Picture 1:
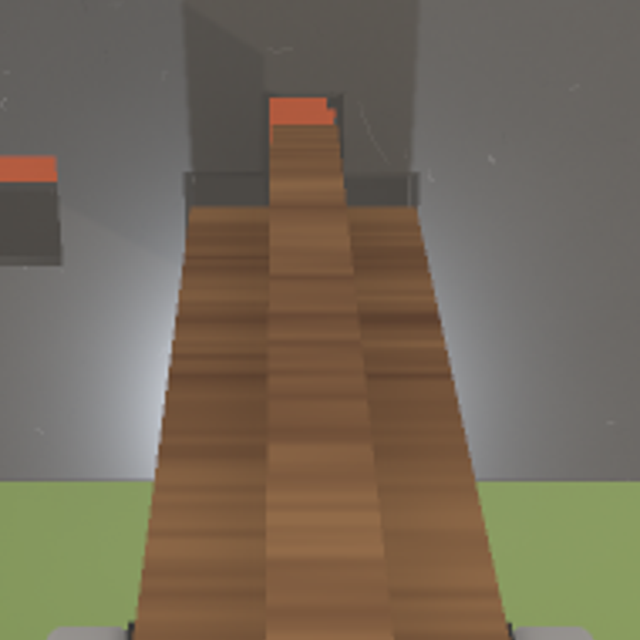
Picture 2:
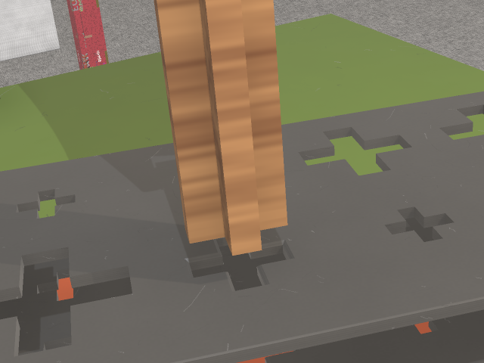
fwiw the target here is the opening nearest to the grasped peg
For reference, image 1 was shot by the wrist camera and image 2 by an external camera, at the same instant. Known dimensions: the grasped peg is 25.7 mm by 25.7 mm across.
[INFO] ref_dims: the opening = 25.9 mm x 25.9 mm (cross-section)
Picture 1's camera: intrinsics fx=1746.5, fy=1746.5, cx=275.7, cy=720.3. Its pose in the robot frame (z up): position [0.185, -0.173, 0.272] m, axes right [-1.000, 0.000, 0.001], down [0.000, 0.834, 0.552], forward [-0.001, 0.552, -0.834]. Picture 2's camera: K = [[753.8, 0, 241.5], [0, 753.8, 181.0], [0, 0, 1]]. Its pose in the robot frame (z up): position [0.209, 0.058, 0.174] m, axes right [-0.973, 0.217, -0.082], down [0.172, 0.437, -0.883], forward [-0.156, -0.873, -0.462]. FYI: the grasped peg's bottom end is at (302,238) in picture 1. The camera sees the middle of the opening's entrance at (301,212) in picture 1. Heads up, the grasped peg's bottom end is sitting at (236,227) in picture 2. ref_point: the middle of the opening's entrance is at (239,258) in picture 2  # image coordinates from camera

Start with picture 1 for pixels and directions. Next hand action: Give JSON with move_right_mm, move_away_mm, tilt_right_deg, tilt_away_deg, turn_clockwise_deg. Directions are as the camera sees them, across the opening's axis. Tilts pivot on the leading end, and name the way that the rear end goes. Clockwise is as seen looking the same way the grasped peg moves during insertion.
{"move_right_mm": 0.0, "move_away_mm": 0.0, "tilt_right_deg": 0, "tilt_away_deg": 0, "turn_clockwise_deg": 0}
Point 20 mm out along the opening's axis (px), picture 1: (303,268)
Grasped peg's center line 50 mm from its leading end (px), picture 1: (309,415)
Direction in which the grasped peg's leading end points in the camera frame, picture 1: [0.00, -0.55, 0.83]
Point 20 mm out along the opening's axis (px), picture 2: (232,192)
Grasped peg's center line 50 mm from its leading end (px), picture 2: (217,40)
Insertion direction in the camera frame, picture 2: [0.08, 0.88, 0.46]
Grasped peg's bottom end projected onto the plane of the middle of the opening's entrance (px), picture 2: (239,258)
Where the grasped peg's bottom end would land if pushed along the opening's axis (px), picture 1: (301,212)
